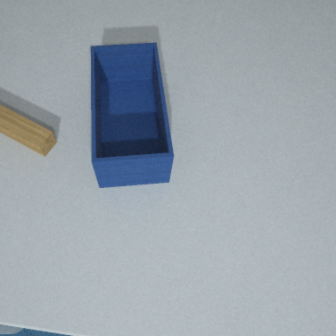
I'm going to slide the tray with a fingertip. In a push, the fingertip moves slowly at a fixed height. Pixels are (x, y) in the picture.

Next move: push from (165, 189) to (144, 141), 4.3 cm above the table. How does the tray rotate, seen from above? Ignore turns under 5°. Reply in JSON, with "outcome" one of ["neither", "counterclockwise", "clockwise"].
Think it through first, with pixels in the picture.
In the picture, it goes mostly up.
The center of mass is at (129, 115). Projected to the push's height, it's at (128, 105).
The push's line passes through the center of mass.
Pushing up, through the center of mass, slides it with almost no turn.
Answer: {"outcome": "neither"}
